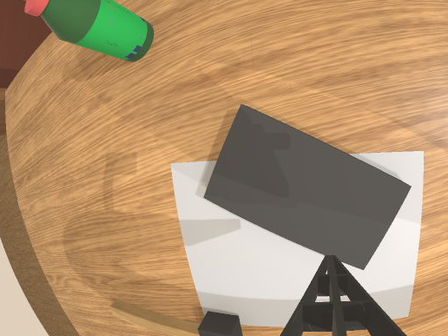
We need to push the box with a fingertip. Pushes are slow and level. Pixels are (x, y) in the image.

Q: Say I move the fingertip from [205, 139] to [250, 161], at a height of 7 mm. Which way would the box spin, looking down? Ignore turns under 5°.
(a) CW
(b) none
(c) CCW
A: b
